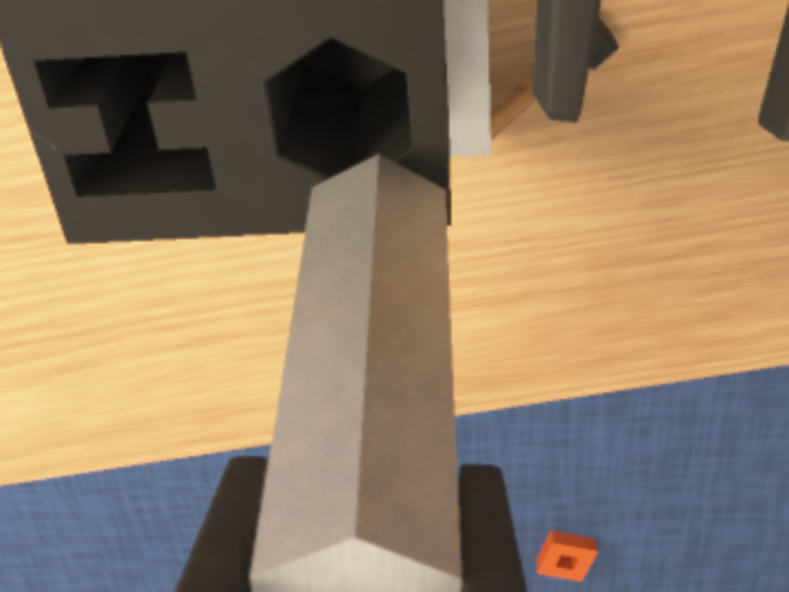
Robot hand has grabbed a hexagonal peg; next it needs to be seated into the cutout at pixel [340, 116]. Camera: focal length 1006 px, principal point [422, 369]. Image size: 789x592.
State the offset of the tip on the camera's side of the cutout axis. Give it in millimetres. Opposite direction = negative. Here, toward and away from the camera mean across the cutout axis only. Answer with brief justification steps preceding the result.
Tip at [379, 221], cutout at [340, 116]
Gap along the axis ≈ 5.5 mm
Pushed straight in, it lands at [380, 209]
Its miss has a component of 86.5 px away from the camera
Scale that way ≈ 4.04 px/mm
Offset = 86.5 / 4.04 = 21.4 mm
=> -21.4
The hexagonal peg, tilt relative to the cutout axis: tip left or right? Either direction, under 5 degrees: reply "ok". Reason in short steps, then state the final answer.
Tip at [379, 221]
50 mm back along its center line: [371, 364]
If it were straight, that would be at [367, 361]
The difference has a component of 4.3 px right
At about 5.35 px/mm, that's 4.3 / 5.35 = 0.8 mm
Its rear end leans asin(0.8 / 50) = 1° that way, so its tip points left
=> ok
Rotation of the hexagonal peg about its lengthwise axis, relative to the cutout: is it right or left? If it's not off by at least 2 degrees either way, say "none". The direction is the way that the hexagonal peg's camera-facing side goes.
right
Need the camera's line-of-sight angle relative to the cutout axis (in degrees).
26 degrees
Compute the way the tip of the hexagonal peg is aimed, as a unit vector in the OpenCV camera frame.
[0.00, -0.65, 0.76]
